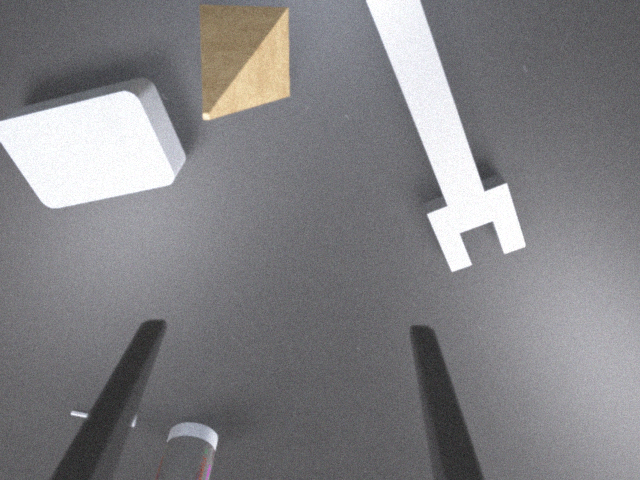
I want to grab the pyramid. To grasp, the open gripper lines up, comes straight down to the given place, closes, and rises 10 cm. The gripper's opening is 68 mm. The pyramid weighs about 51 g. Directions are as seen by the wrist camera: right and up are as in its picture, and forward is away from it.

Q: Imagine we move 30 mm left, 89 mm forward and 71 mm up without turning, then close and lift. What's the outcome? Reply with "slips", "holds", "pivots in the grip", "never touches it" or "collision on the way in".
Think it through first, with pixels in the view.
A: Open fingertips: (167, 141) and (309, 143)
Their height above the table: 71 mm
Way in: clear.
Between the pads: nothing. They close 14 mm to the side of it.
Answer: never touches it

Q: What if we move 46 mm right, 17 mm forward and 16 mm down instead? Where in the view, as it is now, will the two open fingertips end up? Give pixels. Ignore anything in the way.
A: (328, 362) and (543, 367)

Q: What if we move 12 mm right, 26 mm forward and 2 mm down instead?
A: (226, 316) and (429, 320)

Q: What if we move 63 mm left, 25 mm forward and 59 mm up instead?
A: (6, 133) and (207, 136)

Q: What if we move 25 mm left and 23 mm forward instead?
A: (113, 310) and (318, 315)
